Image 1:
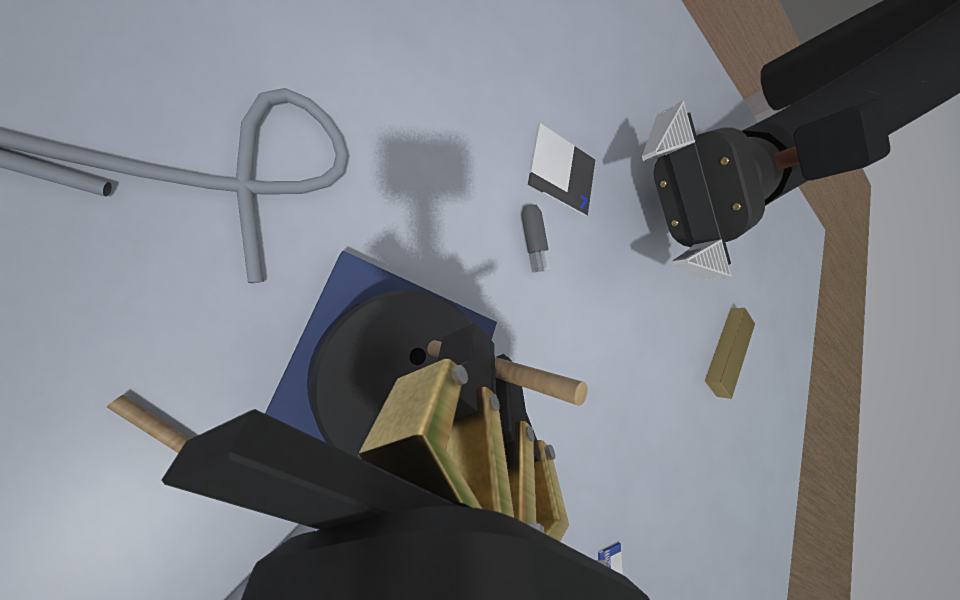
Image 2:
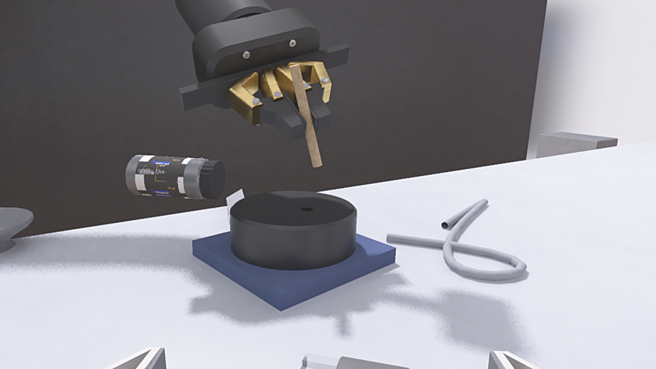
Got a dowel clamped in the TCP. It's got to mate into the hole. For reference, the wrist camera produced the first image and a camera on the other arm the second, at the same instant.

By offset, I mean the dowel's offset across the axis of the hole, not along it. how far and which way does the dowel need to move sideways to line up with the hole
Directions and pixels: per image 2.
6.3 mm left
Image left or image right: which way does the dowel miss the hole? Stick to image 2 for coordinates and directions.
Image right
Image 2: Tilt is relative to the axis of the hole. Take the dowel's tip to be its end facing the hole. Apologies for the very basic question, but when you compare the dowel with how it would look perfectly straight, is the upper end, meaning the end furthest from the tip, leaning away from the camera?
No
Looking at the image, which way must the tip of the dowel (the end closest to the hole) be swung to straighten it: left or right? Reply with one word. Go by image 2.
left
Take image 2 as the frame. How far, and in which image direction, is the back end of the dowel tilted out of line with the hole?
13.9° to the left
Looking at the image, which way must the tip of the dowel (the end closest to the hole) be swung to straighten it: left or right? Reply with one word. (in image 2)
left
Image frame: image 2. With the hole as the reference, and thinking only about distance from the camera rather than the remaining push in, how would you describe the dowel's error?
Further from the camera than the target
